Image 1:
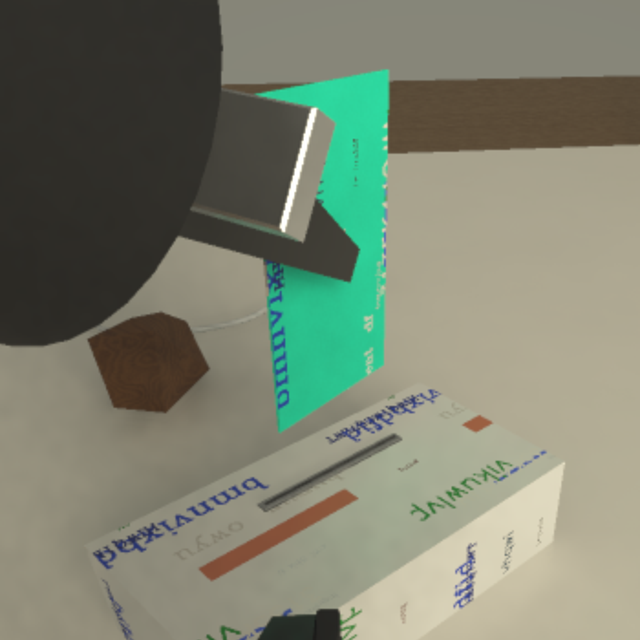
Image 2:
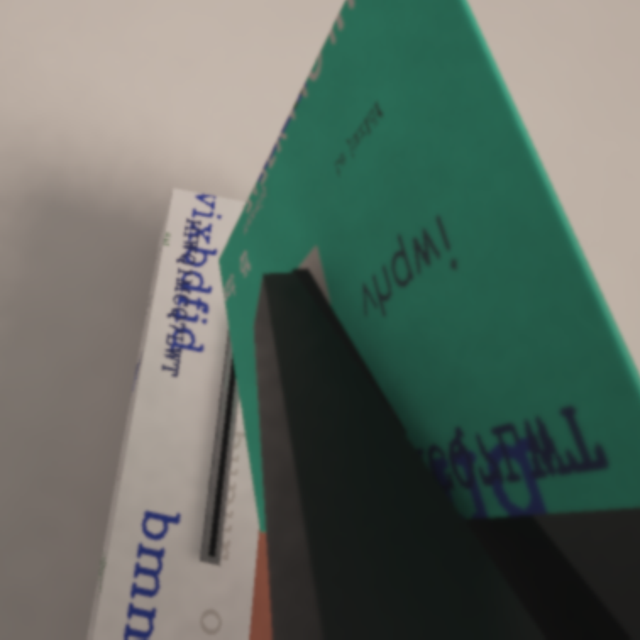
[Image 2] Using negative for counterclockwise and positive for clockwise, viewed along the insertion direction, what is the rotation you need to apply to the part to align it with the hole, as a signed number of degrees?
+14.6°

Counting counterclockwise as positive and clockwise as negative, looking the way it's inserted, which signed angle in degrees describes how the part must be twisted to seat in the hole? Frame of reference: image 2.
-14.6°

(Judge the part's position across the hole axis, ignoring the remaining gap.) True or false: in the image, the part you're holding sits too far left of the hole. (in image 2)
True

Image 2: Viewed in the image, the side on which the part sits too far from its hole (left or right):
Left

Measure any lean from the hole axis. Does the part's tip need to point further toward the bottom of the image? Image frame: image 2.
No

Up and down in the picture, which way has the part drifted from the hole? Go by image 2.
Up

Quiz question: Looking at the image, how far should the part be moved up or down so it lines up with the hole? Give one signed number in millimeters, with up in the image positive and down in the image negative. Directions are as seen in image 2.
-5.9 mm

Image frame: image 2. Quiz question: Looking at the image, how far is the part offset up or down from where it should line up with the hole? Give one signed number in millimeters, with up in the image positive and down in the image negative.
+5.9 mm
